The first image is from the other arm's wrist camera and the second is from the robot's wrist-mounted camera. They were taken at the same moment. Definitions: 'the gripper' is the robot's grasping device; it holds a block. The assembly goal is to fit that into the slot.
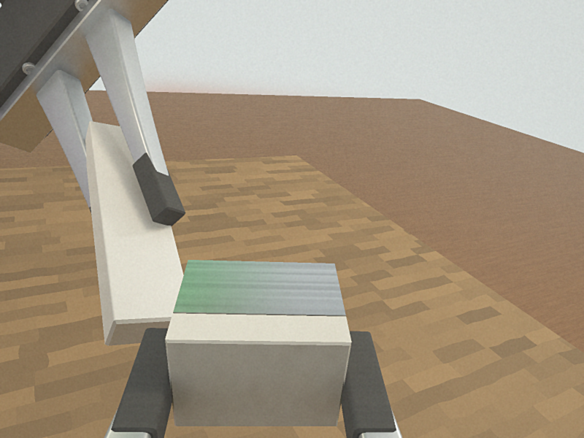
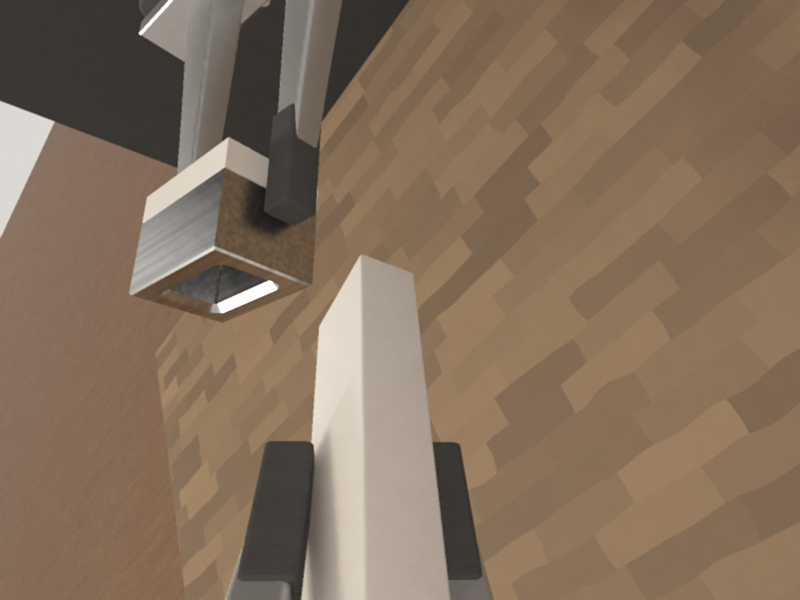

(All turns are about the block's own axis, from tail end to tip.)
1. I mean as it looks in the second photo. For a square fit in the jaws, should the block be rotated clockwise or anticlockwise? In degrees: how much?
Anticlockwise, 24.3°
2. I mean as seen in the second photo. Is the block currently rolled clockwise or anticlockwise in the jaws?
Clockwise
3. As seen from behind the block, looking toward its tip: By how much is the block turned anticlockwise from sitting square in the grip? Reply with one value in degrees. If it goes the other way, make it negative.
-24.3
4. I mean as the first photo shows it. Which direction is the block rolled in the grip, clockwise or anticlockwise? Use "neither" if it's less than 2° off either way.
Anticlockwise
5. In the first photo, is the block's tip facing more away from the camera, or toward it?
Toward
